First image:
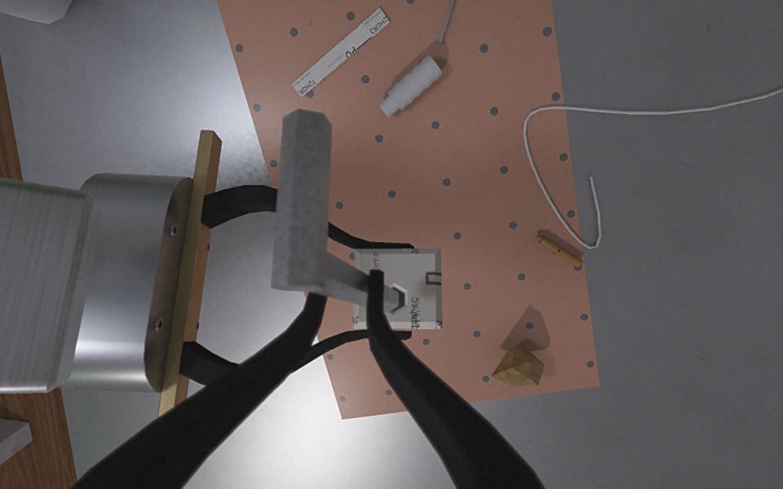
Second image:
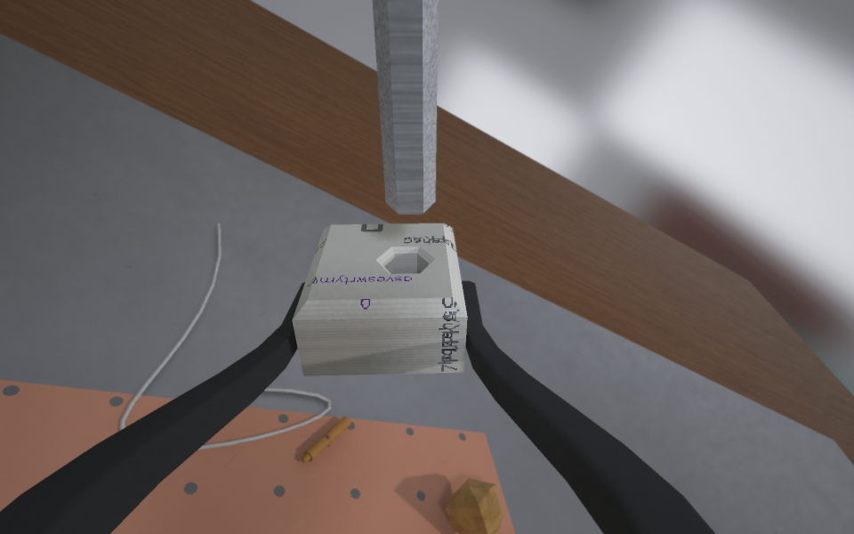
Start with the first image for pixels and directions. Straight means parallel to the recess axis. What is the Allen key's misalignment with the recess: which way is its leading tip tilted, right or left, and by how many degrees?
Right, 8 degrees
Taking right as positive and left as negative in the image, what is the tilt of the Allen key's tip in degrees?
8°
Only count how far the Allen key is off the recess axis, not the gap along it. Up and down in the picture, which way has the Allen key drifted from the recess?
Down
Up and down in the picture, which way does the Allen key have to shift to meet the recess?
Up
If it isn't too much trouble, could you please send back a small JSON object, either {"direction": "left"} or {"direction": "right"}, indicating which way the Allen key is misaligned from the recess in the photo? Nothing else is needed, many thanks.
{"direction": "left"}
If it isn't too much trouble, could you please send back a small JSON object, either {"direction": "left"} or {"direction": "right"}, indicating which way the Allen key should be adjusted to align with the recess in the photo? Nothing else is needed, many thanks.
{"direction": "right"}
